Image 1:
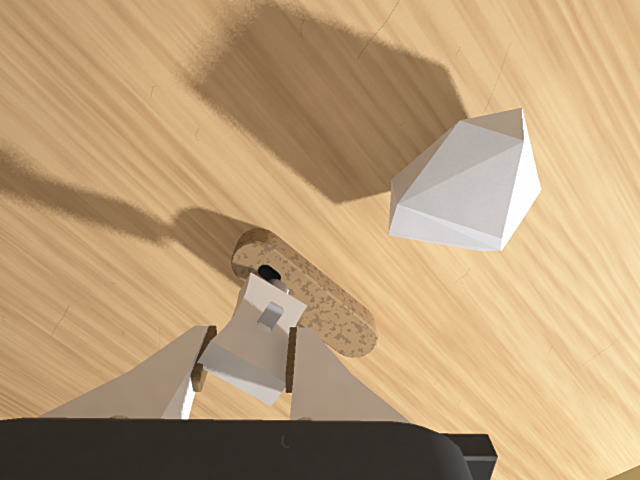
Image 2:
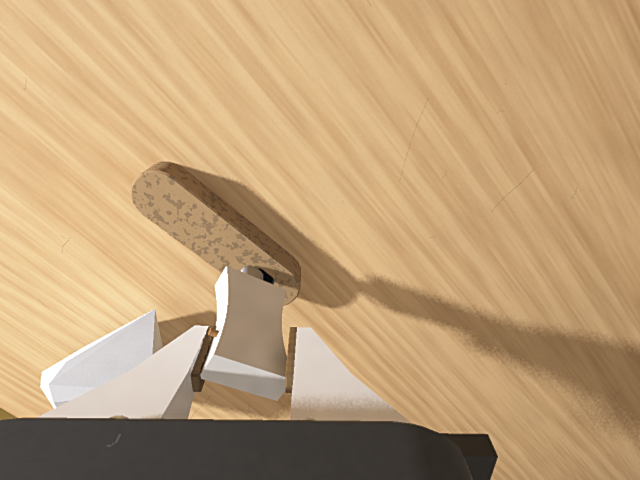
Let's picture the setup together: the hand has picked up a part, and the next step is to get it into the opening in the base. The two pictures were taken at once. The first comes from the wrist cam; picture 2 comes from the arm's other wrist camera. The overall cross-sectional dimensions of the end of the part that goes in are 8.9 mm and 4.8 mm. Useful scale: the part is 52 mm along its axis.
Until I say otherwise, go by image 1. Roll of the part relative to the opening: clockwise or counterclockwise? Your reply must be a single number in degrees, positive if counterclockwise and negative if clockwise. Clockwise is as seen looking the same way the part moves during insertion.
+12

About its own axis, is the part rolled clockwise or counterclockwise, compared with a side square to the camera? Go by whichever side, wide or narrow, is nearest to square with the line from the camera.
clockwise

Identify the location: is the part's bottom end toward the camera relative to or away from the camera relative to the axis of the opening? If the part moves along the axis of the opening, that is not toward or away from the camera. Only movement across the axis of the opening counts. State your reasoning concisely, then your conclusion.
Image 1: tip at (279, 284), opening at (269, 274)
Image 2: tip at (252, 270), opening at (262, 278)
Let g be the gap along the axis, d the offset away from image 1's camera, and s the offset to the right in image 1
s ≈ 4.4 mm
In image 1 it looks 3.1 mm out along the axis: 0.52 g + 0.85 d - 0.02 s = 3.1
In image 2 it looks -2.2 mm out along the axis: 0.53 g - 0.85 d + 0.05 s = -2.2
Solving: g = 0.7 mm, d = 3.3 mm
Final answer: away

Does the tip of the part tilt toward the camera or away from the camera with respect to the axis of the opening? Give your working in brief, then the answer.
Tip at (279, 284)
50 mm back along its center line: (243, 369)
If it were straight, that would be at (264, 381)
The difference has a component of 7.5 px toward the camera
At about 2.72 px/mm, that's 7.5 / 2.72 = 2.8 mm
Its tail end leans asin(2.8 / 50) = 3° that way, so its tip points away from the camera
Final answer: away

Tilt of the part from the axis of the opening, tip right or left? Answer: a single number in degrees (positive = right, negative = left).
+7

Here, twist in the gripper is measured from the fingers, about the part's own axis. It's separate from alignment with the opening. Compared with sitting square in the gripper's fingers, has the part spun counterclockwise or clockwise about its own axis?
clockwise
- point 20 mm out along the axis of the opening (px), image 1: (263, 304)
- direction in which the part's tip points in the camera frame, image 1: [0.10, -0.36, 0.93]
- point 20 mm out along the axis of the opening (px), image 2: (255, 308)
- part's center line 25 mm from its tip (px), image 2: (250, 313)
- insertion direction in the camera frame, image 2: [-0.01, -0.44, 0.90]
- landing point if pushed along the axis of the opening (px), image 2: (252, 269)
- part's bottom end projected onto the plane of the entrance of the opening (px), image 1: (279, 283)

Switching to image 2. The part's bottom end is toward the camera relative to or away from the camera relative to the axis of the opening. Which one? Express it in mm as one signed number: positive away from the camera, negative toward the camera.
-2.9

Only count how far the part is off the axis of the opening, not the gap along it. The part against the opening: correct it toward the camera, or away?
away
